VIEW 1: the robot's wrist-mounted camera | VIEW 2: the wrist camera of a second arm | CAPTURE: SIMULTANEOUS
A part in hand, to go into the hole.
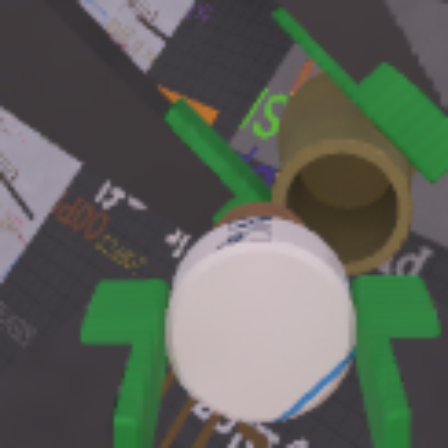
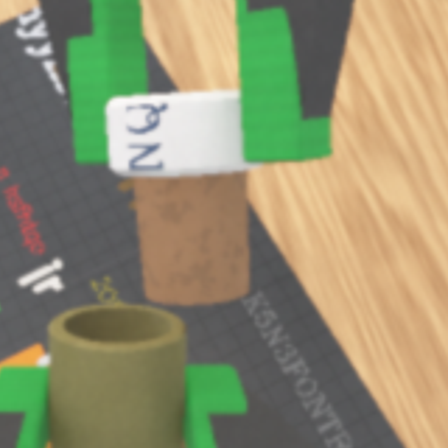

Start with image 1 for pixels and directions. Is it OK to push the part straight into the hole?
Not yet. Tilt the part's back end 6.3 deg to the left, pivoting on its tip. Move the part 10.1 mm to the right and 7.1 mm nearer to the camera. Then push it straight in.
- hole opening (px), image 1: [341, 208]
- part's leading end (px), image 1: [259, 253]
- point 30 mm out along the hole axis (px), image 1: [332, 281]
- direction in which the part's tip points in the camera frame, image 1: [-0.02, -0.14, 0.99]
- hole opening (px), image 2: [117, 324]
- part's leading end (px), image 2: [197, 292]
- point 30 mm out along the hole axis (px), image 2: [119, 128]
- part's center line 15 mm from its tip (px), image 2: [191, 191]
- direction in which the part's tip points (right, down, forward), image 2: [0.07, 0.99, 0.10]
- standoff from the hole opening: 6.5 mm
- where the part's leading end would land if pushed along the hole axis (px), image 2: [195, 334]
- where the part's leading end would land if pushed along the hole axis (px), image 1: [264, 238]

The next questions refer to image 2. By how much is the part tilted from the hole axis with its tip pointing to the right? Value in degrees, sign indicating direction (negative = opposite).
4.7

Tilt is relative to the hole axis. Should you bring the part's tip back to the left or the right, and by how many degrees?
The left, 4.7°

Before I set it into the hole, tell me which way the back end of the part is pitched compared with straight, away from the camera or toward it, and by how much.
Away from the camera by 4.3°

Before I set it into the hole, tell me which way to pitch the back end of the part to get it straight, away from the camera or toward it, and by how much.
Toward the camera by 4.3°
